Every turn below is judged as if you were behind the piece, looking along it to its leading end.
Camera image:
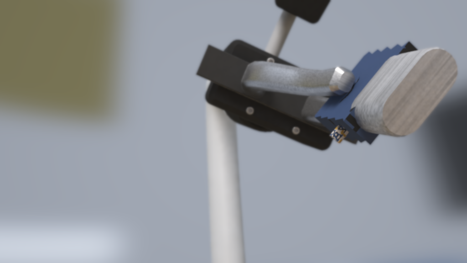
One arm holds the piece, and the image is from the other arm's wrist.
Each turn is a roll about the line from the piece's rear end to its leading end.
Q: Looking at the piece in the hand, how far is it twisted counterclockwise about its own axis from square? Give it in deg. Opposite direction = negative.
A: +17
